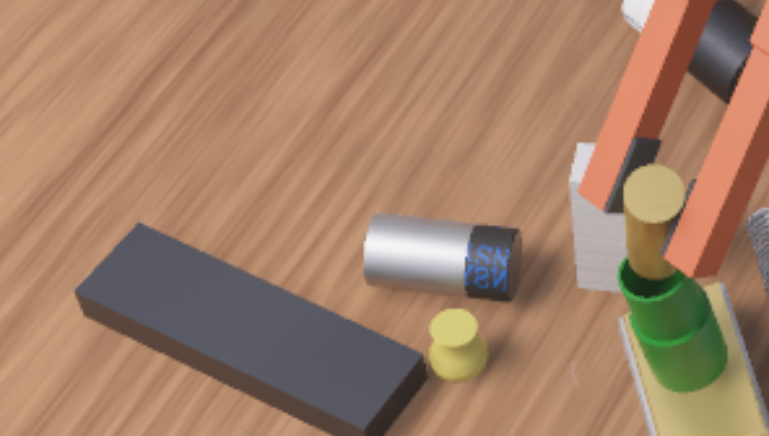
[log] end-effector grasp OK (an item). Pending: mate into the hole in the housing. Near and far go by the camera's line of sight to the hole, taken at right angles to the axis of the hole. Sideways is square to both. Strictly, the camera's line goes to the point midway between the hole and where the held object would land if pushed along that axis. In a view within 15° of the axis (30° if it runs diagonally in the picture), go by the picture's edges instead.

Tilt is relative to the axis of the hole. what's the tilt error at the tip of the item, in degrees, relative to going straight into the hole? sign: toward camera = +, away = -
-21°

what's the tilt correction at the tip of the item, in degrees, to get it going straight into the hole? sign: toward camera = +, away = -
+21°

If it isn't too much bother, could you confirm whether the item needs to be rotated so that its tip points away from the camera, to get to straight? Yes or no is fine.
No

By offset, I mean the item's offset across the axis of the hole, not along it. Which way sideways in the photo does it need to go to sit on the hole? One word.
left

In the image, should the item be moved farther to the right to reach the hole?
No

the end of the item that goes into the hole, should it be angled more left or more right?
right

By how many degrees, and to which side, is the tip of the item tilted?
6° to the left

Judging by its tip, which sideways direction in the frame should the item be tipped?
Right
